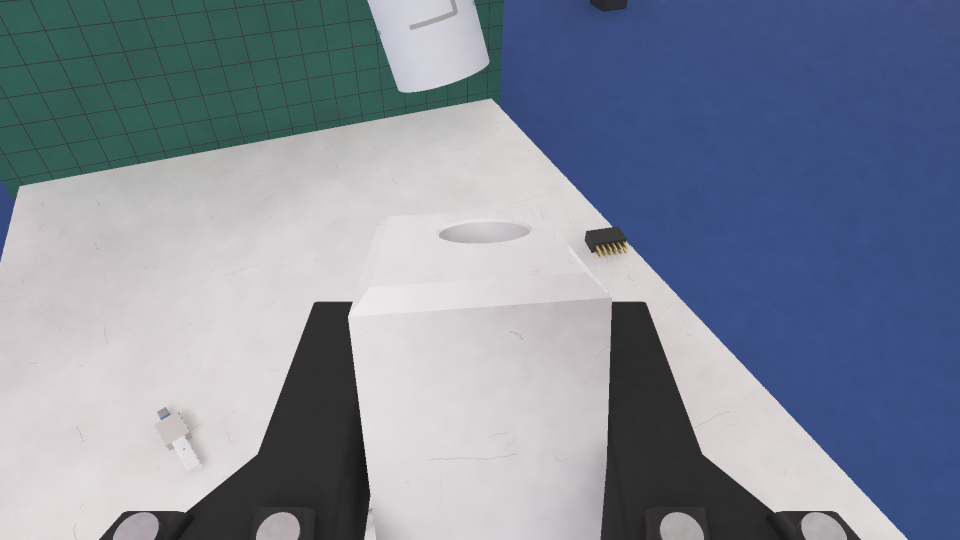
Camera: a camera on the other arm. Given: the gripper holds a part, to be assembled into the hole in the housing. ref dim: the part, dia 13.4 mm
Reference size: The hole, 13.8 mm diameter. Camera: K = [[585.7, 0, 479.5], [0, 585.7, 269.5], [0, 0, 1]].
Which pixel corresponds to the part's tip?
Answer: (443, 74)

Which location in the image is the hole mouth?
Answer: (483, 230)

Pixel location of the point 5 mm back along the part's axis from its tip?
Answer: (432, 37)

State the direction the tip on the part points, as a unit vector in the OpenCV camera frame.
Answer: [0.27, 0.82, 0.50]

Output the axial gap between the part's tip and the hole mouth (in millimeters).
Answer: 22.8

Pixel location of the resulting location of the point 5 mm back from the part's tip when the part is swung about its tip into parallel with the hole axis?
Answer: (441, 36)

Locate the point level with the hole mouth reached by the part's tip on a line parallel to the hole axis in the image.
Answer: (452, 231)

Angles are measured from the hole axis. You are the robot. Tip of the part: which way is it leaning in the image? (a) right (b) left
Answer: a

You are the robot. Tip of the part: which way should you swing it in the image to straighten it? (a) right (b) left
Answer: b

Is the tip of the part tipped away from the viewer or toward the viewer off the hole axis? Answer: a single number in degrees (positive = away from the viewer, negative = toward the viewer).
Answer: 12
